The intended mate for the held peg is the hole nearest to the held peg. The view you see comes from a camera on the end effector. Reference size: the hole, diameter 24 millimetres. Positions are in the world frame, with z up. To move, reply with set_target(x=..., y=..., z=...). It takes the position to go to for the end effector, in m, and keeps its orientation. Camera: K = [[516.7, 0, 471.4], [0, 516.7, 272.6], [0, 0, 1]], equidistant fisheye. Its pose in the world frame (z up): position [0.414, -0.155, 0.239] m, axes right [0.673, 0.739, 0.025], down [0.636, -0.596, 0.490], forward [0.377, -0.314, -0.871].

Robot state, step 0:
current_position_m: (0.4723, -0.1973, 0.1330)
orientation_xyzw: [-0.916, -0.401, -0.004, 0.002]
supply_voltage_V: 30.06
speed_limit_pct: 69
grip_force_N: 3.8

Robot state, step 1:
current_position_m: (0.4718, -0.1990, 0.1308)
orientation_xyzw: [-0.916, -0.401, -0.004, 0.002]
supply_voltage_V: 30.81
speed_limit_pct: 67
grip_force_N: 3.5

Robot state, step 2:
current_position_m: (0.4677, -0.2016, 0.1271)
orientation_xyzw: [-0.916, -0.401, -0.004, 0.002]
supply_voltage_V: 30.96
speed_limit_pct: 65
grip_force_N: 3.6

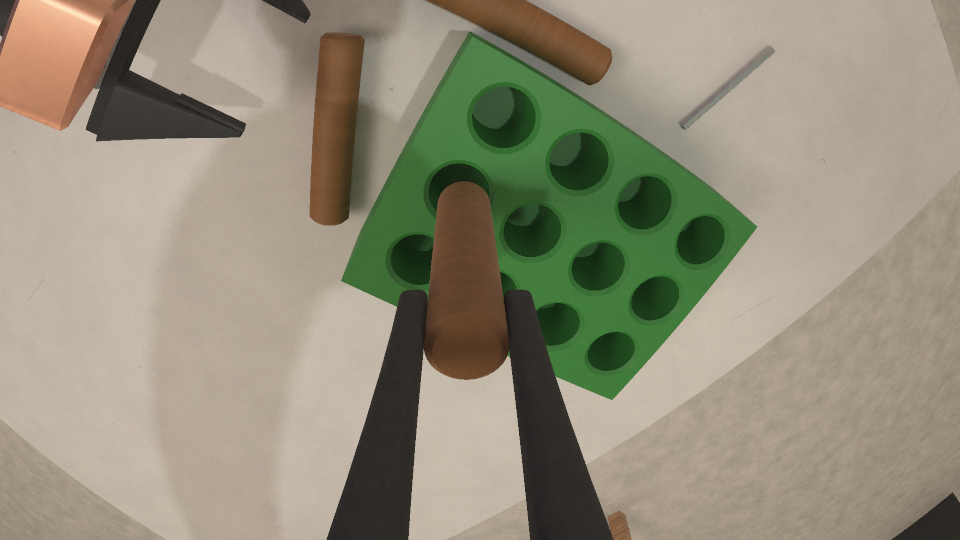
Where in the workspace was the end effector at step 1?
(0.4718, -0.1990, 0.1308)
